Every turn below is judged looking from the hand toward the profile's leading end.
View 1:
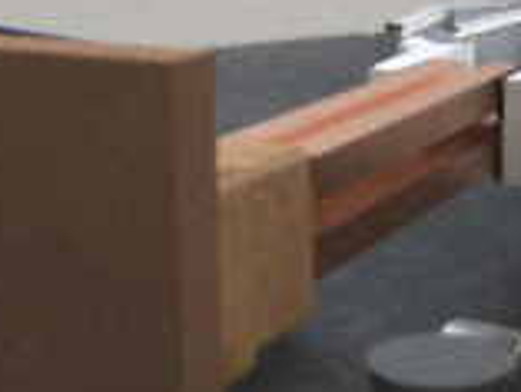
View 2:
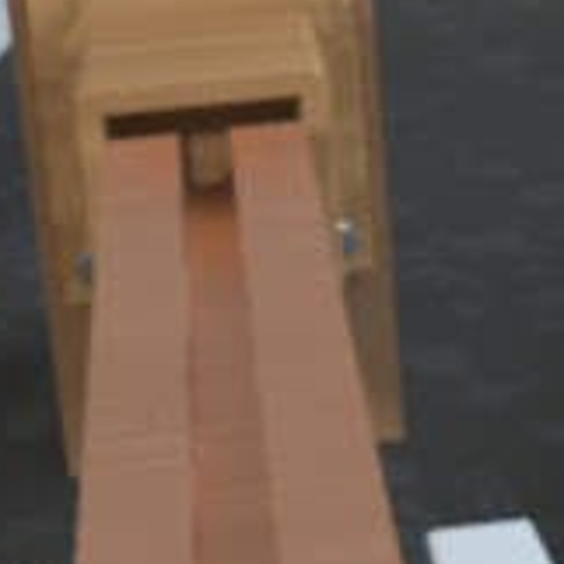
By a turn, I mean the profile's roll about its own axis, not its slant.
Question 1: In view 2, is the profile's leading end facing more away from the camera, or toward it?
Away
